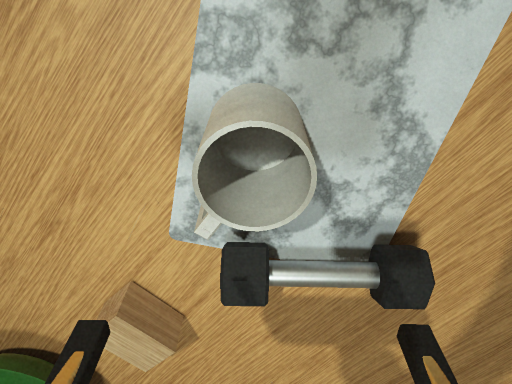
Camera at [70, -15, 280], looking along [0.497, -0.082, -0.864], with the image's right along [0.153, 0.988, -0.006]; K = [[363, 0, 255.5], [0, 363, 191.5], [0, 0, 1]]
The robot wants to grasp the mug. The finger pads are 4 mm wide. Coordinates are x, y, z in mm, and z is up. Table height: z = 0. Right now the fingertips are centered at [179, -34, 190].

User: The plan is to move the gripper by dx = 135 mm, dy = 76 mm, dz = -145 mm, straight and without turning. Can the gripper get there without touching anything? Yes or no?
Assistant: No
